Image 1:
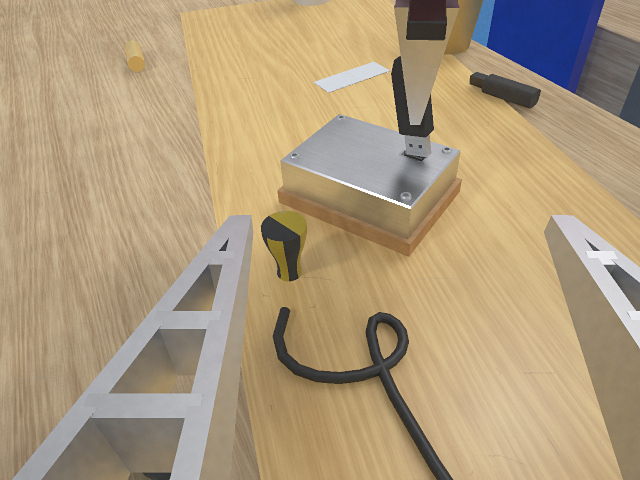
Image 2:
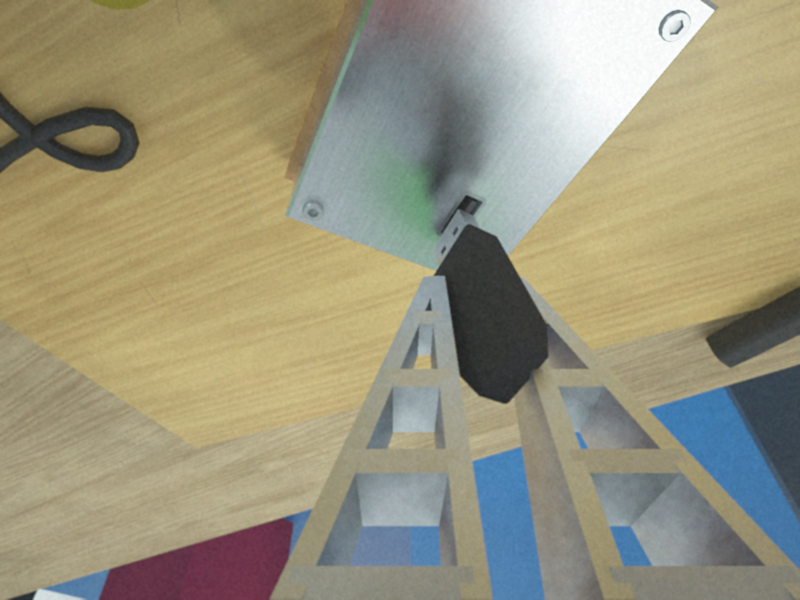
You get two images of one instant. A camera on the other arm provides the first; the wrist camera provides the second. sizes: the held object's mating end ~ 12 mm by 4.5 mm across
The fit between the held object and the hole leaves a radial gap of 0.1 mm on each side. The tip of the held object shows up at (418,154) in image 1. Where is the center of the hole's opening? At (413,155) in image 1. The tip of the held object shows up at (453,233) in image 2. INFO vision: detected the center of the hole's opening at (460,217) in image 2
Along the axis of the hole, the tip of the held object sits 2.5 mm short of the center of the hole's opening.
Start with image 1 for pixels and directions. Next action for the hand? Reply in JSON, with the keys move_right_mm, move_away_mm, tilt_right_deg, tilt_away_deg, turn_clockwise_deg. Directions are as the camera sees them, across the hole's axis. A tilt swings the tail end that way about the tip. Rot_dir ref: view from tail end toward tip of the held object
{"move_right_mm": -2.8, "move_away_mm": 1.8, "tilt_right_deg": 11, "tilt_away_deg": -5, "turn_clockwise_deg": -2}
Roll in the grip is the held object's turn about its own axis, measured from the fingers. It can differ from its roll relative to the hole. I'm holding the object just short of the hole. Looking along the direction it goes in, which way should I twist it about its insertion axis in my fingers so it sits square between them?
Counterclockwise
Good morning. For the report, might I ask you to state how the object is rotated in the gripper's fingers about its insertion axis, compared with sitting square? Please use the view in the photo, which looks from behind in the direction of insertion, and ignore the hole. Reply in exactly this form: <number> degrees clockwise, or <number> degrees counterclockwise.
27 degrees clockwise
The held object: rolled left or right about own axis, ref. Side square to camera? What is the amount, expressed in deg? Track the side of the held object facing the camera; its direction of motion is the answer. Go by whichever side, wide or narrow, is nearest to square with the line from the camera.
left, 32°
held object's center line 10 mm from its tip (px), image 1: (416,136)
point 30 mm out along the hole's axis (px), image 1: (418,102)
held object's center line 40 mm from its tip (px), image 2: (497,340)
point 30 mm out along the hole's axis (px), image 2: (475,309)
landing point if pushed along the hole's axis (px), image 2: (452,226)
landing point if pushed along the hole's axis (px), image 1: (418,158)
